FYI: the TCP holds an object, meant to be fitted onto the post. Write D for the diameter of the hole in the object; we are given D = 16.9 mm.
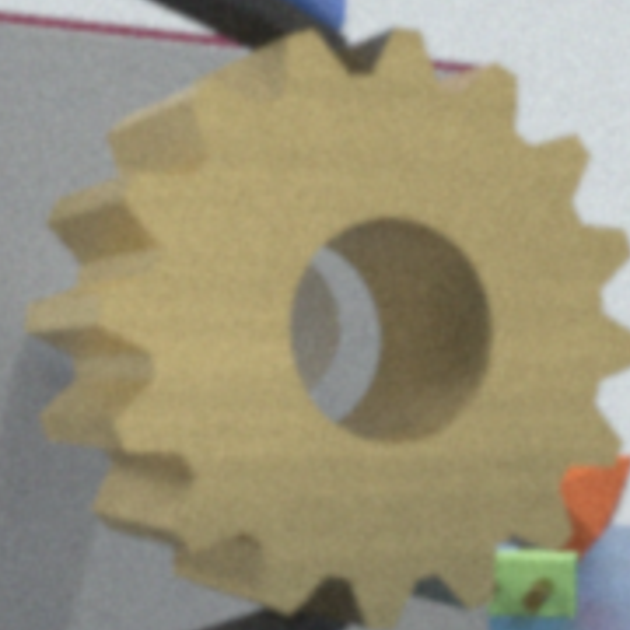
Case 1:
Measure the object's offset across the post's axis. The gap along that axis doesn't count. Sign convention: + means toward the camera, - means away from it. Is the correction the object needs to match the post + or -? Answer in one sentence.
The correction is +.
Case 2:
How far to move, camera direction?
0.7 mm toward the camera.
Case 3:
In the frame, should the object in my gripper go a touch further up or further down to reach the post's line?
up
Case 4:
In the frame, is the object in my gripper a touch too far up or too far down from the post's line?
down
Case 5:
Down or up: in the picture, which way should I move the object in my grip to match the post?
up
